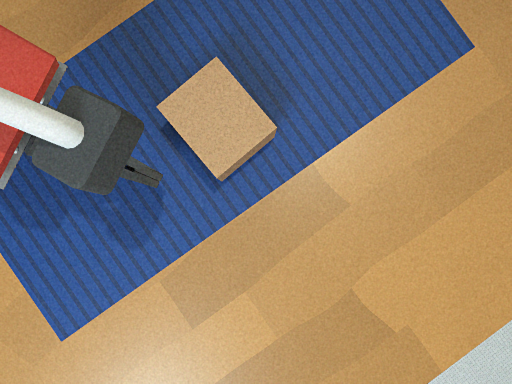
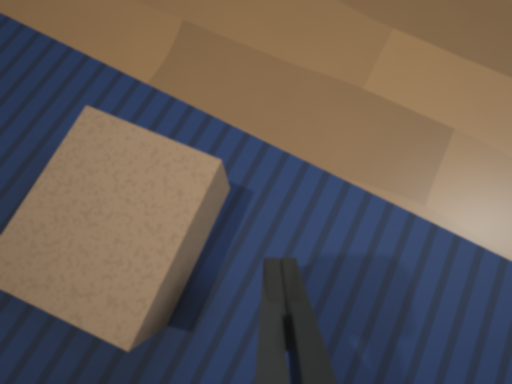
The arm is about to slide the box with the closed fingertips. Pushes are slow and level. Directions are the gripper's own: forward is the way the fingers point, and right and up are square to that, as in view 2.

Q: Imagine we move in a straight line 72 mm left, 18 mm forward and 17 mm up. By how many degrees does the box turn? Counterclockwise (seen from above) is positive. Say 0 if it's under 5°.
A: 0

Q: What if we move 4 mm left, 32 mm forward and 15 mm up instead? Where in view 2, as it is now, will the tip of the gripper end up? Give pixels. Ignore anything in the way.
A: [266, 199]

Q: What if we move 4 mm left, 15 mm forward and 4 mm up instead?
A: [268, 242]

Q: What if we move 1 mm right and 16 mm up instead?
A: [283, 244]
